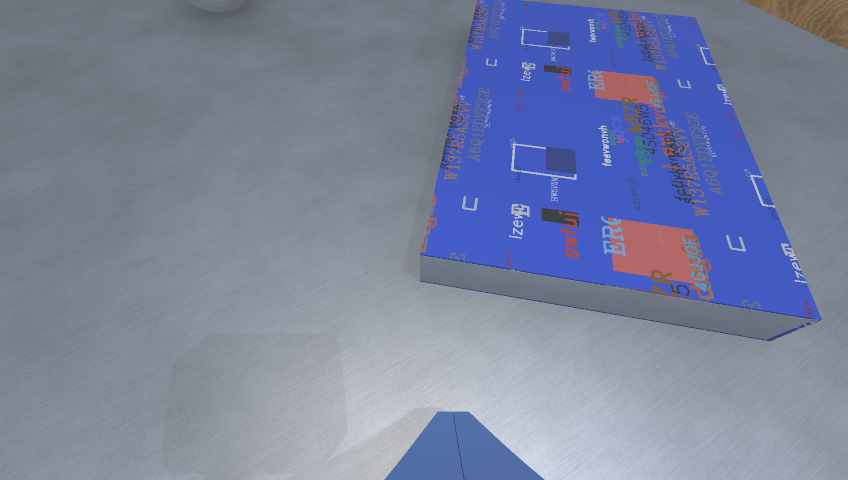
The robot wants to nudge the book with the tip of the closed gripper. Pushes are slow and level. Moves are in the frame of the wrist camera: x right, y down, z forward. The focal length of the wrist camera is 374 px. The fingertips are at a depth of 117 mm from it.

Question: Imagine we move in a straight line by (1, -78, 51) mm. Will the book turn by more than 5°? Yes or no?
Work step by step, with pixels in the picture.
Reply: The push goes from (452, 427) to (446, 198).
In the picture, it goes mostly up.
The center of mass is at (585, 122). Projected to the push's height, it's at (587, 117).
The push's line passes left of the center of mass.
Pushing up, left of the center of mass, turns it clockwise.
Answer: Yes

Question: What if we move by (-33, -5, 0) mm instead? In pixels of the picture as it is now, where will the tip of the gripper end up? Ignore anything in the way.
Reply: (347, 411)

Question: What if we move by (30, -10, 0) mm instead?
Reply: (546, 395)
